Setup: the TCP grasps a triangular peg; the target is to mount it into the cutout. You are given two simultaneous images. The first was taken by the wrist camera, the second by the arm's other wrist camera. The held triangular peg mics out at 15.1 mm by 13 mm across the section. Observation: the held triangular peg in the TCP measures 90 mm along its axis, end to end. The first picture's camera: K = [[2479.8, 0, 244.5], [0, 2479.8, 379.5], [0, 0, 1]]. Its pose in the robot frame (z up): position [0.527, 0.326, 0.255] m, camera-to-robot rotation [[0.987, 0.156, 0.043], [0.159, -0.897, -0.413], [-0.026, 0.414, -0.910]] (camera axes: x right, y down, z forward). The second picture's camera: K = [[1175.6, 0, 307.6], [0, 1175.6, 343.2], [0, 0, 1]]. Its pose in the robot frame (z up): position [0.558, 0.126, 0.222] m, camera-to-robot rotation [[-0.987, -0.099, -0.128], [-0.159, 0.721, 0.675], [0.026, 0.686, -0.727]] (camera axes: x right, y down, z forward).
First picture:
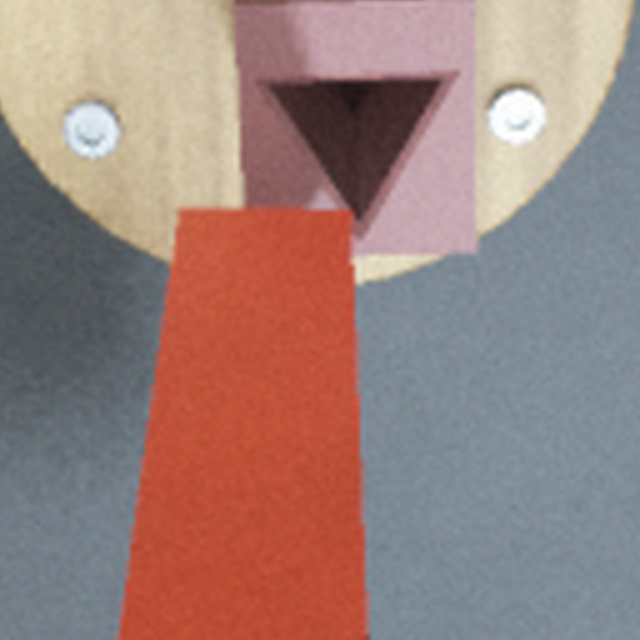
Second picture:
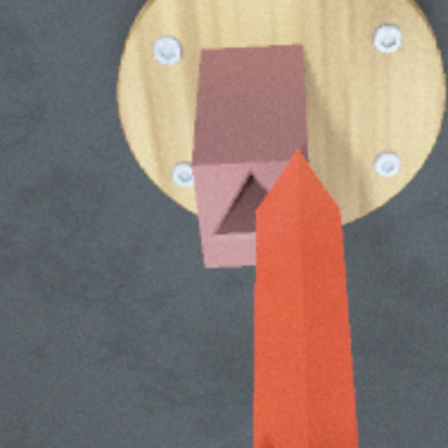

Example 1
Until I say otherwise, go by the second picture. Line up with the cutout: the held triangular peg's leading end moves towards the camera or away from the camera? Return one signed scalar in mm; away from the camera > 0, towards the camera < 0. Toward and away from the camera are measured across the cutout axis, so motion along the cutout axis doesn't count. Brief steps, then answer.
The second picture: leading end at x=298, y=188, cutout at x=254, y=215
The first picture: leading end at x=265, y=252, cutout at x=357, y=131
Let g be the gap along the axis, d the offset away from the second picture's camera, and s the offset to the right in the second picture
s ≈ 7.9 mm
In the second picture it looks -4.9 mm out along the axis: 0.6 g + 0.8 d - 0.02 s = -4.9
In the first picture it looks 10.2 mm out along the axis: 0.32 g - 0.94 d - 0.07 s = 10.2
Solving: g = 5.1 mm, d = -9.7 mm
Answer: +9.7

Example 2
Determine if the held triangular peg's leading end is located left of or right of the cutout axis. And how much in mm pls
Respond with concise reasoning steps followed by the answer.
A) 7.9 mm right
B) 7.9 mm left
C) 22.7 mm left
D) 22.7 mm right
Leading end at x=298, y=188, cutout at x=254, y=215
Gap along the axis ≈ 5.0 mm
Pushed straight in, it lands at x=297, y=172
Its miss has a component of 43.4 px right
Scale that way ≈ 5.48 px/mm
Offset = 43.4 / 5.48 = 7.9 mm
Answer: A
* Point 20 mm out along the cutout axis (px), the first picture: x=361, y=211
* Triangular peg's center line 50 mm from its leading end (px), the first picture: x=251, y=516
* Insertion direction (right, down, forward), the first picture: [0.03, -0.41, 0.91]
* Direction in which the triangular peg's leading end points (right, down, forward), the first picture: [0.03, -0.41, 0.91]
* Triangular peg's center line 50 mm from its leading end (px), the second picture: x=304, y=391
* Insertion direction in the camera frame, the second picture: [-0.03, -0.69, 0.73]
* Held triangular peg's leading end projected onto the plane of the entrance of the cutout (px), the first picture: x=266, y=232

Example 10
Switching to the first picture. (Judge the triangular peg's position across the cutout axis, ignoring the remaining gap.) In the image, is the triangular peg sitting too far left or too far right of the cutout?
Left

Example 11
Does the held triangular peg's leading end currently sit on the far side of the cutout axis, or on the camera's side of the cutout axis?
Far side

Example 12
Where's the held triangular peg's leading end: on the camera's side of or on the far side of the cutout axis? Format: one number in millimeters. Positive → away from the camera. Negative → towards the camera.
+9.5
